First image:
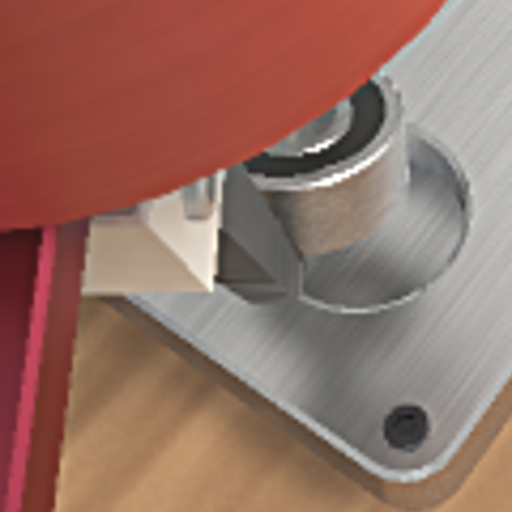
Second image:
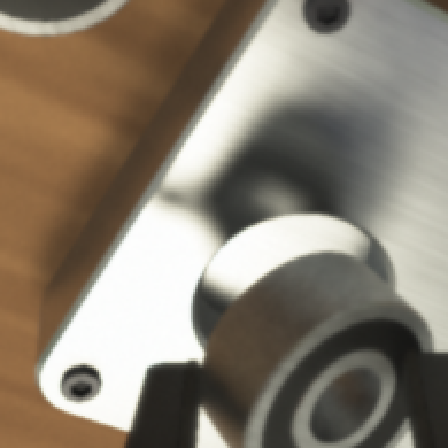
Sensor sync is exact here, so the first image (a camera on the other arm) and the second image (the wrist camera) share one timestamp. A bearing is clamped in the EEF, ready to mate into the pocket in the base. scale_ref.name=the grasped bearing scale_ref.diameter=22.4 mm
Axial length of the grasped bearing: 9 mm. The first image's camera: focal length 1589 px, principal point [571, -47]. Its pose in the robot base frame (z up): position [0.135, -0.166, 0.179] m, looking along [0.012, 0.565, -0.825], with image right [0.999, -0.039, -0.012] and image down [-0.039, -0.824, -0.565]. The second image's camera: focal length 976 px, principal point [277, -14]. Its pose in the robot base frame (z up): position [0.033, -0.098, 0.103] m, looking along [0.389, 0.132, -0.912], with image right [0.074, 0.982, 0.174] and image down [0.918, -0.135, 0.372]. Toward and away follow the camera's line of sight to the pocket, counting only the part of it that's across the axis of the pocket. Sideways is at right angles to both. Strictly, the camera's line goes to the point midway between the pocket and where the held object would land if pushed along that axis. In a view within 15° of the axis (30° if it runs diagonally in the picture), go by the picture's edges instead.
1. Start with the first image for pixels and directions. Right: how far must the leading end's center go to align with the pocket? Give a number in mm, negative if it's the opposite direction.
5
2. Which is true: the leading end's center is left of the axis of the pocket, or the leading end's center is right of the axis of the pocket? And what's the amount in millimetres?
5 mm left
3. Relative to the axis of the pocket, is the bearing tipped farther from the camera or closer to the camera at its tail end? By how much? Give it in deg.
20° farther
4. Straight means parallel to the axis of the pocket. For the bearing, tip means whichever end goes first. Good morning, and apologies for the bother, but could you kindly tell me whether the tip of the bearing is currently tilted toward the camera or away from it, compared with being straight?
Toward
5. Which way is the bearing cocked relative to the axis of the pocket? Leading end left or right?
left
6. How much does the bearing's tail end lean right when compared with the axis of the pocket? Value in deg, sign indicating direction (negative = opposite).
7
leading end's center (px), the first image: [305, 182]
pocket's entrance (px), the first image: [363, 210]
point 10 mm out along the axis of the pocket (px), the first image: [352, 171]
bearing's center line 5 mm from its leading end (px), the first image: [299, 147]
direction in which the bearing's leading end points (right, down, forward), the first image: [0.02, 0.83, 0.56]
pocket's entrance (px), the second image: [294, 302]
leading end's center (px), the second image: [294, 346]
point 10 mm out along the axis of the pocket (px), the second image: [312, 364]
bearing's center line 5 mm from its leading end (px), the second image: [320, 376]
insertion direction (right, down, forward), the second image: [-0.17, -0.37, 0.91]
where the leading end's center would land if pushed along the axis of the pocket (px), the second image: [274, 273]
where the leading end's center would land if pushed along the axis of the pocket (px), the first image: [320, 228]
